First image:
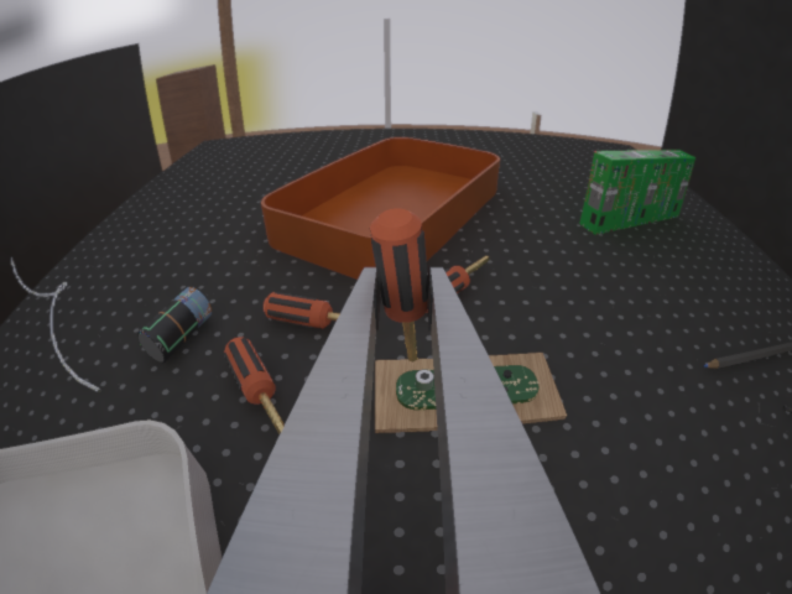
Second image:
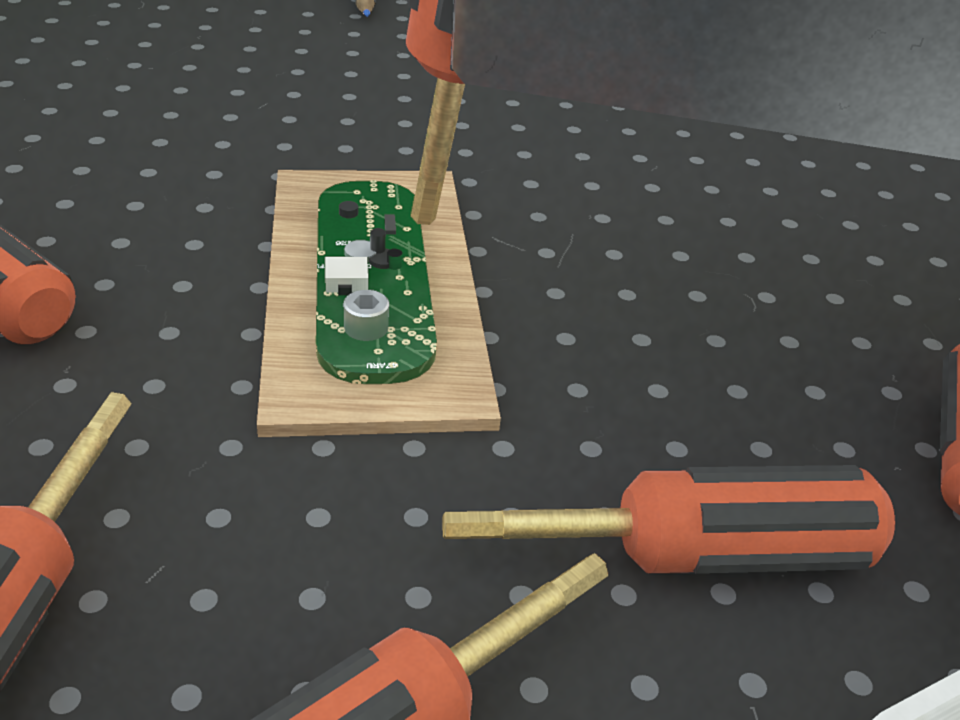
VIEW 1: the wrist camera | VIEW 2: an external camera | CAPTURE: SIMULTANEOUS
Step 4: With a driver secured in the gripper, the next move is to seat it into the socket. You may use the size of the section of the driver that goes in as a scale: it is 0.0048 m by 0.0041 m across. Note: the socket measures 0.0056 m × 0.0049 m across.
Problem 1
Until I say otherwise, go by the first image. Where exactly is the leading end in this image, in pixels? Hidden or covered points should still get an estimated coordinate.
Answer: (412, 358)
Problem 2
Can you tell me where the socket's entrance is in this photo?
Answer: (424, 376)
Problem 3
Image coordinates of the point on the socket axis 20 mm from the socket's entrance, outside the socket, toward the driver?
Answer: (426, 349)
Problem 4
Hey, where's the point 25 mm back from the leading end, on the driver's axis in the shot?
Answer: (408, 323)
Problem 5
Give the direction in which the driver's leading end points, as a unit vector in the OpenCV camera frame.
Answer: [0.09, 0.72, 0.69]
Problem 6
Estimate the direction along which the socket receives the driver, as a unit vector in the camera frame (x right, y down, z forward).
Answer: [0.00, 0.80, 0.60]
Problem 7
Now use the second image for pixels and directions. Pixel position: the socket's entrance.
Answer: (366, 301)
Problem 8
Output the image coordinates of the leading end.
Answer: (423, 218)
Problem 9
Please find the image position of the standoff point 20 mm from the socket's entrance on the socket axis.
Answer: (366, 220)
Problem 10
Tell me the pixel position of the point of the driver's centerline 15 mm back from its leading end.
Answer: (436, 152)
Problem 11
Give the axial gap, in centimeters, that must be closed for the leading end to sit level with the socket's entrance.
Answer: 2.49 cm
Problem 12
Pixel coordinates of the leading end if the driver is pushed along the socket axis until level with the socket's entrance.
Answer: (418, 322)
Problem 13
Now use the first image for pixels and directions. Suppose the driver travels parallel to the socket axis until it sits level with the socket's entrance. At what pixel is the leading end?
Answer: (412, 392)
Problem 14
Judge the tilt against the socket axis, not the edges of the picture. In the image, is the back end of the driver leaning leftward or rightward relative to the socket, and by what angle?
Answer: Leftward, 5°
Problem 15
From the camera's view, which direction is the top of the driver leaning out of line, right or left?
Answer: Left
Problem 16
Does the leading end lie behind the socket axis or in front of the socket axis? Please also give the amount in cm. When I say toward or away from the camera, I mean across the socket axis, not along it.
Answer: 1.12 cm in front
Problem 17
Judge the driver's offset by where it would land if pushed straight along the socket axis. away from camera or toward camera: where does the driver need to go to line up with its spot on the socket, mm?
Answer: away from camera, 11.2 mm
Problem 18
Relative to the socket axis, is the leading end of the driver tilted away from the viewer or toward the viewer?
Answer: away
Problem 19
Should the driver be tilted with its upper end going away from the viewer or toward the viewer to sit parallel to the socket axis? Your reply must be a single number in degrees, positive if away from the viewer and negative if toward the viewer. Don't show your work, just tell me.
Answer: +7
